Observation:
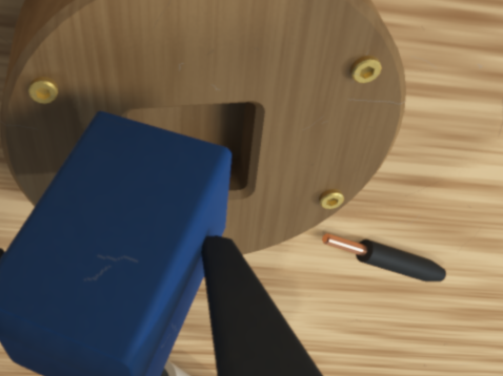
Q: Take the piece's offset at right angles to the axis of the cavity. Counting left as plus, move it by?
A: -6.7 mm
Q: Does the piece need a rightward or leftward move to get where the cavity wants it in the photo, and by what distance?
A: Rightward, 6.7 mm
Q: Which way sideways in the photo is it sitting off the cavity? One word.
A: left
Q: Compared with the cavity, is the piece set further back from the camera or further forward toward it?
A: Further forward
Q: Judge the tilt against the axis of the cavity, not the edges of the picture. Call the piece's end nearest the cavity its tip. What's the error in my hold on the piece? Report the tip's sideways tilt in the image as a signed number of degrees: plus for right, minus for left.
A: 27°
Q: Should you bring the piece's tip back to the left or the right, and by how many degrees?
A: The left, 27°
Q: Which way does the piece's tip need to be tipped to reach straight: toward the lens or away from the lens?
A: Away from the lens, by 5°.
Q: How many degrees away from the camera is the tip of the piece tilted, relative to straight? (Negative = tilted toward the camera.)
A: -5°
